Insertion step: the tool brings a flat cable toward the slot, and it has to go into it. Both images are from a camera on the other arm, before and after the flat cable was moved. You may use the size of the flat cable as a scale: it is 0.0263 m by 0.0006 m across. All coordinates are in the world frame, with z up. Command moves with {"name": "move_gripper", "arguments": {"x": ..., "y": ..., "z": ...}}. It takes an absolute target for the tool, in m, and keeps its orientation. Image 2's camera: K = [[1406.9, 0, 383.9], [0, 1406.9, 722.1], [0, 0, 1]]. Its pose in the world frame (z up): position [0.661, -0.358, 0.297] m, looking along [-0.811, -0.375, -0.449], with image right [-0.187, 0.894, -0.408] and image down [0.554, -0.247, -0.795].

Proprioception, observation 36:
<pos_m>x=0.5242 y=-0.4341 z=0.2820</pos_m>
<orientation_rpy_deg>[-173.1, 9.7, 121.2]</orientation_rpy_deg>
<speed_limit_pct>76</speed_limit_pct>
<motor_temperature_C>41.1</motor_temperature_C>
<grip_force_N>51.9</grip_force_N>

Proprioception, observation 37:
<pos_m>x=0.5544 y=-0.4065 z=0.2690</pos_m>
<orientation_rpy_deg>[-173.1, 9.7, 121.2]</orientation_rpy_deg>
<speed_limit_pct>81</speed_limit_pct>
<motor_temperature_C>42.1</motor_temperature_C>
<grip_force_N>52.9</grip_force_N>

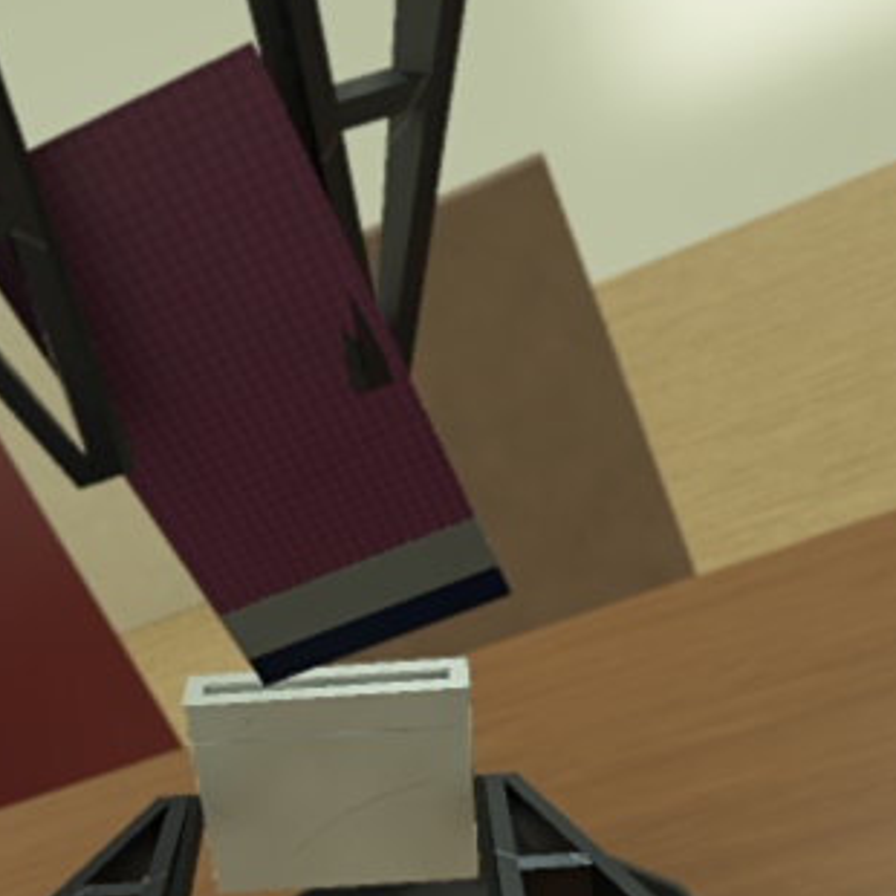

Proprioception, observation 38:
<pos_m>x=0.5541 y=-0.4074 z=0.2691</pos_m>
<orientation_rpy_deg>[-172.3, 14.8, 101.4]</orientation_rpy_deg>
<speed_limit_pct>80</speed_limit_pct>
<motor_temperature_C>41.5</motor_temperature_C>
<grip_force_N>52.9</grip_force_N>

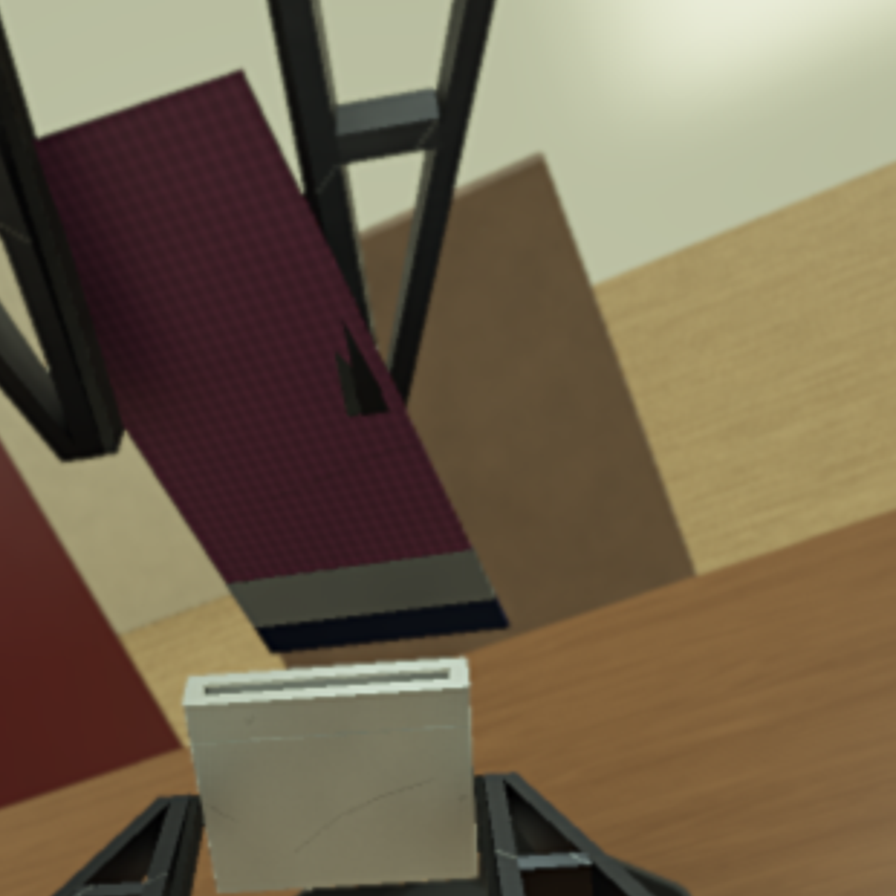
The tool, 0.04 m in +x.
{"name": "move_gripper", "arguments": {"x": 0.5941, "y": -0.4074, "z": 0.2691}}

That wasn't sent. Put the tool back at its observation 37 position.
{"name": "move_gripper", "arguments": {"x": 0.5544, "y": -0.4065, "z": 0.2690}}

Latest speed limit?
80%

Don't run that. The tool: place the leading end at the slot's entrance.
{"name": "move_gripper", "arguments": {"x": 0.5406, "y": -0.4219, "z": 0.2598}}
